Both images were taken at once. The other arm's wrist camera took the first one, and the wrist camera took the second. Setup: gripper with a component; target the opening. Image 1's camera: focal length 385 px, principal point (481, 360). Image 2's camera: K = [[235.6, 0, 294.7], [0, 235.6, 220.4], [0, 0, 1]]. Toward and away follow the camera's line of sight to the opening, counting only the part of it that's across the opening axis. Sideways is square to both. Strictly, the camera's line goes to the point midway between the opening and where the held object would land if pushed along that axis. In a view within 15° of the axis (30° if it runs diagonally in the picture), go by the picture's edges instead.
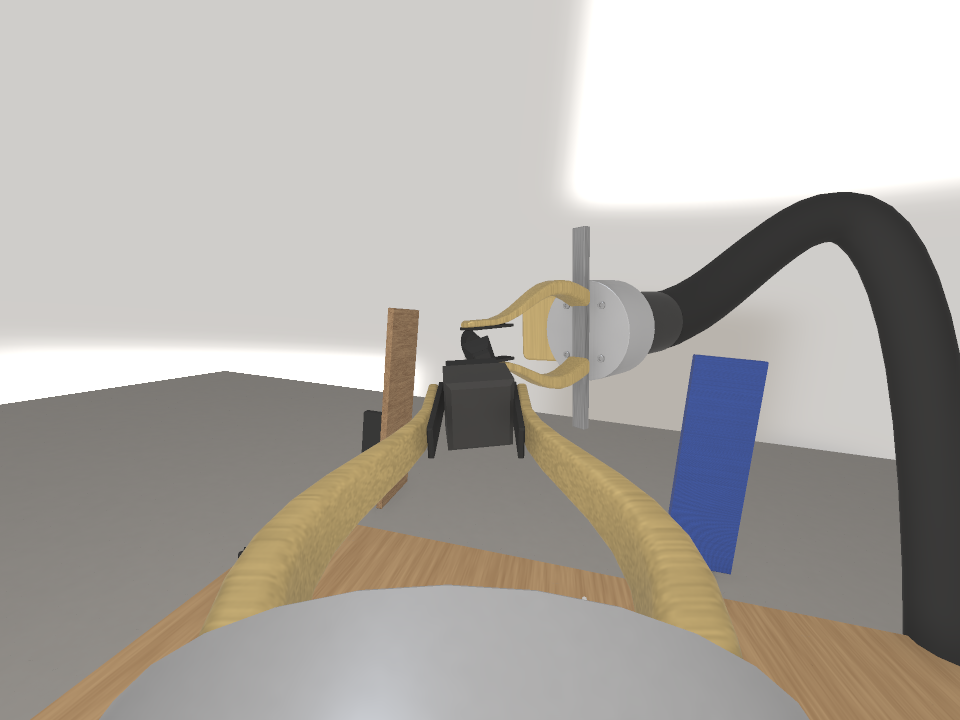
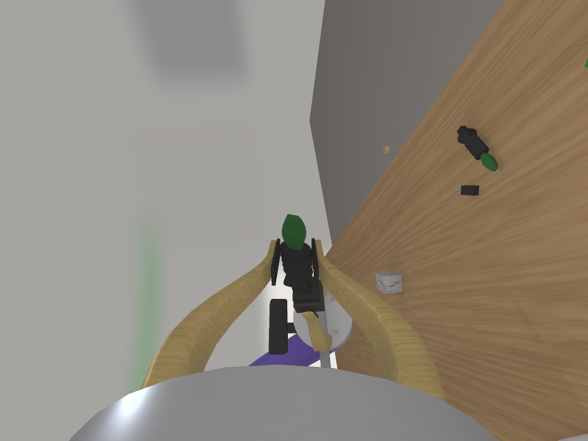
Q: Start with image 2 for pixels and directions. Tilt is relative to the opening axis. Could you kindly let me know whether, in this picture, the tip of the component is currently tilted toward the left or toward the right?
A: The tip is tilted toward the left.

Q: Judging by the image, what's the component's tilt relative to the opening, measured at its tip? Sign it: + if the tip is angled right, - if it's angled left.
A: -9°

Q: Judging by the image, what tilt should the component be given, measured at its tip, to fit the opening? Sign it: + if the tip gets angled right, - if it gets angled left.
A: 9°

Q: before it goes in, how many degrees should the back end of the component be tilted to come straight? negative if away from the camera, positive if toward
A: -4°

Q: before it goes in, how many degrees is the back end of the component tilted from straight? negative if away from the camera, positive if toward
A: +4°

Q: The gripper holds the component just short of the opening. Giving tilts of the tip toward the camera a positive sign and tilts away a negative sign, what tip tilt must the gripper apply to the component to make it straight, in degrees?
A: +4°

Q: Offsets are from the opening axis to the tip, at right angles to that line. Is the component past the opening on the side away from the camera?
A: No

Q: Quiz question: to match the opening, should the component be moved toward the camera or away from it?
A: Away from it

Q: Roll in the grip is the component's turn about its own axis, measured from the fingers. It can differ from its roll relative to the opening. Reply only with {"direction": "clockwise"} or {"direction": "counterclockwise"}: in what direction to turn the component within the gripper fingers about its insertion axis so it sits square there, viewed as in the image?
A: {"direction": "counterclockwise"}

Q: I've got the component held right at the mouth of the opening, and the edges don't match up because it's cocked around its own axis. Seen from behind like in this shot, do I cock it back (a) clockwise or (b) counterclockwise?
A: b

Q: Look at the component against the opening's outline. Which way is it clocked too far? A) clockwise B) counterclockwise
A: A

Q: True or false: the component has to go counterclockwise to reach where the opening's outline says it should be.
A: True.

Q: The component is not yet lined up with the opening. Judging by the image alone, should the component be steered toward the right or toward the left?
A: Toward the right
